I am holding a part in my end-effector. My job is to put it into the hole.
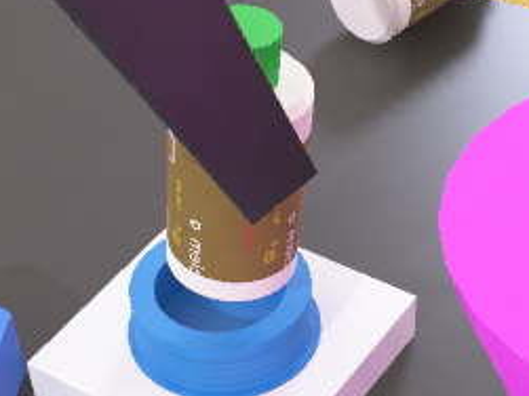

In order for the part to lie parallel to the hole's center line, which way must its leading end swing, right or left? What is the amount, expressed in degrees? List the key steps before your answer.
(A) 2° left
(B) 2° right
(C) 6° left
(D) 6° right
Leading end at (231, 261)
50 mm back along its center line: (241, 81)
If it were straight, that would be at (215, 81)
The difference has a component of 26.1 px right
At about 4.89 px/mm, that's 26.1 / 4.89 = 5.3 mm
Its tail end leans asin(5.3 / 50) = 6° that way, so its leading end points left
=> D
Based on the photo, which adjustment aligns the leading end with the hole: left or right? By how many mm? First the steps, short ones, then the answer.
Leading end at (231, 261), hole at (220, 284)
Gap along the axis ≈ 11.5 mm
Pushed straight in, it lands at (234, 297)
Its miss has a component of 13.4 px right
Scale that way ≈ 4.17 px/mm
Offset = 13.4 / 4.17 = 3.2 mm
=> left, 3.2 mm
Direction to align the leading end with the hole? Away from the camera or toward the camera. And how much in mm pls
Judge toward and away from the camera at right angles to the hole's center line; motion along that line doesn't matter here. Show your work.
Leading end at (231, 261), hole at (220, 284)
Gap along the axis ≈ 11.5 mm
Pushed straight in, it lands at (234, 297)
Its miss has a component of 14.0 px toward the camera
Scale that way ≈ 2.91 px/mm
Offset = 14.0 / 2.91 = 4.8 mm
=> away, 4.8 mm
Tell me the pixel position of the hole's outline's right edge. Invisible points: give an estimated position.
(286, 278)
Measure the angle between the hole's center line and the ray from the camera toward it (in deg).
46°
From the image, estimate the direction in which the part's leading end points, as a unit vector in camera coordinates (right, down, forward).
[-0.08, 0.62, 0.78]
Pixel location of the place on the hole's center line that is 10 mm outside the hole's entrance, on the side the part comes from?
(217, 253)
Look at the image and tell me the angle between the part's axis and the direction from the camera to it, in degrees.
47°
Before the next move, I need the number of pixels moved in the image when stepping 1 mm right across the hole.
4.1
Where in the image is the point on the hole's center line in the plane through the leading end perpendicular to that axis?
(216, 248)
